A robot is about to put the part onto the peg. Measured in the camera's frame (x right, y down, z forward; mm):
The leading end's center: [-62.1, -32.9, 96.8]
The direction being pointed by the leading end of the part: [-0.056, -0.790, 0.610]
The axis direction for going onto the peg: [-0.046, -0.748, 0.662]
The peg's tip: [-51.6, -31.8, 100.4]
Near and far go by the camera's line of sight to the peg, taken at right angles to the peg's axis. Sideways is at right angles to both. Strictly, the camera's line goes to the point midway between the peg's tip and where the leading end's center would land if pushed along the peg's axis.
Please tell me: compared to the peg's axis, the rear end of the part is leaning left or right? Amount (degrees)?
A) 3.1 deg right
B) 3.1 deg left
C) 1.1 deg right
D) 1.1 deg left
A

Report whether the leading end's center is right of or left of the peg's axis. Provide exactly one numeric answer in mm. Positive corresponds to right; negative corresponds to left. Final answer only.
-9.9

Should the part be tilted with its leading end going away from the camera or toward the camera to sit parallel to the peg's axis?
Away
